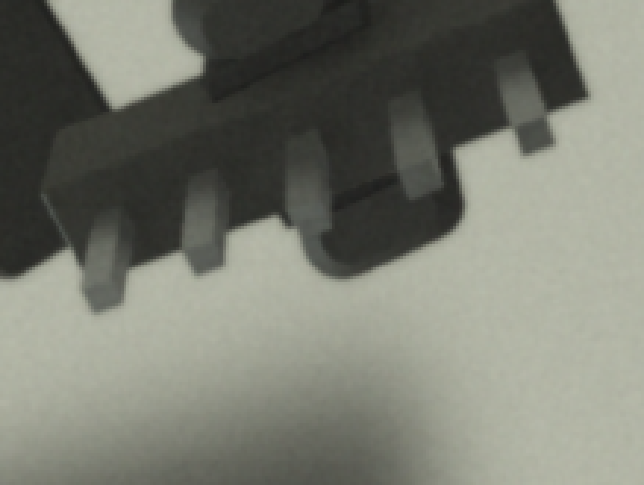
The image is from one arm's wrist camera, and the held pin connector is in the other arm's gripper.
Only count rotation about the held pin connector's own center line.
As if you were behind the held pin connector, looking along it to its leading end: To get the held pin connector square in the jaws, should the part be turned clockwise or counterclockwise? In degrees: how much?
5° clockwise

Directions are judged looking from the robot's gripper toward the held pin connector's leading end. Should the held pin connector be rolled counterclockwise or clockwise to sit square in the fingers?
Clockwise

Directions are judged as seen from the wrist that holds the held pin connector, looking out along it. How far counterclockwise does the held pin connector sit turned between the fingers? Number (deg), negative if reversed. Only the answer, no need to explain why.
5
